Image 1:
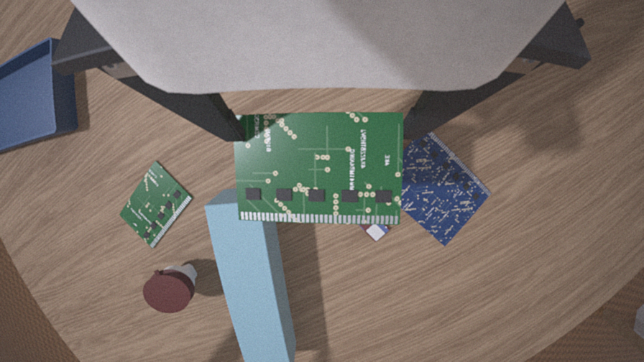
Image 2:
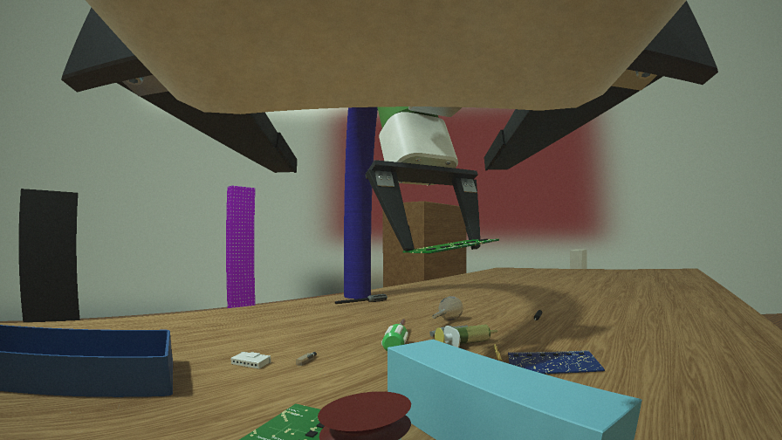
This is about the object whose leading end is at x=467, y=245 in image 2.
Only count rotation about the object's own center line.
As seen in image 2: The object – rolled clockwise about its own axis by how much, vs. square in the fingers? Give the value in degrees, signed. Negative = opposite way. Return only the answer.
-7
